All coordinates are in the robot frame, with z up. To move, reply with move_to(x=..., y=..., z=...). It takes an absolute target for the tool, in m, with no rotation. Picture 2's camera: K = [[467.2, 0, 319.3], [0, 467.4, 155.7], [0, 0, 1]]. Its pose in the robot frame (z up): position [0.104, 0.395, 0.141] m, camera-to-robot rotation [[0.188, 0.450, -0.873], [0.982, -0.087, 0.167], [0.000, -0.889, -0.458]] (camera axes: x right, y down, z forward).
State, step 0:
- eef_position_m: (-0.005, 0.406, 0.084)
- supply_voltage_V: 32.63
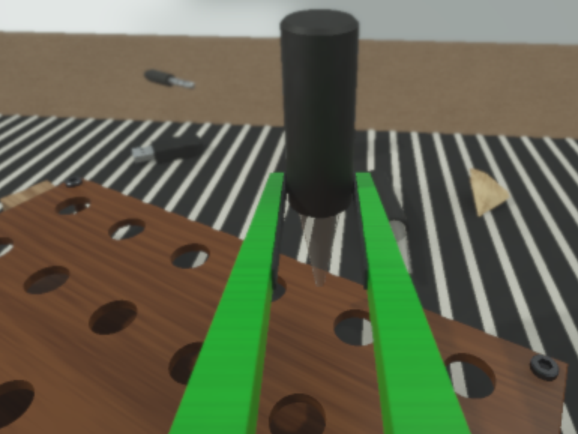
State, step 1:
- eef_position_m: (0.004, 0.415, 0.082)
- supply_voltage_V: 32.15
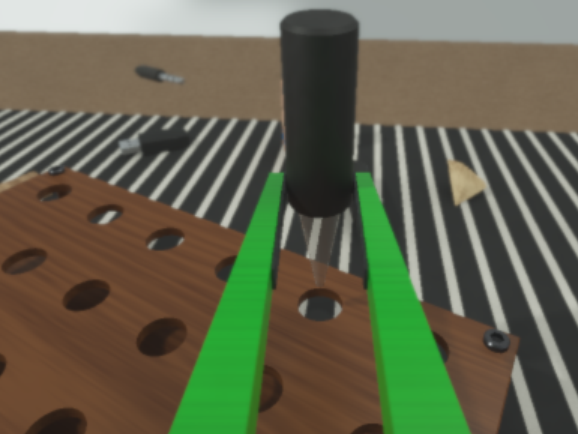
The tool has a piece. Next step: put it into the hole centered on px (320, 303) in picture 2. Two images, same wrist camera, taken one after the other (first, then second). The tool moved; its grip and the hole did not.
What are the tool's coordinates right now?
(0.004, 0.415, 0.082)

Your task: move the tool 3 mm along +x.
move_to(x=0.007, y=0.415, z=0.082)

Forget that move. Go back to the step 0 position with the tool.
move_to(x=-0.005, y=0.406, z=0.084)
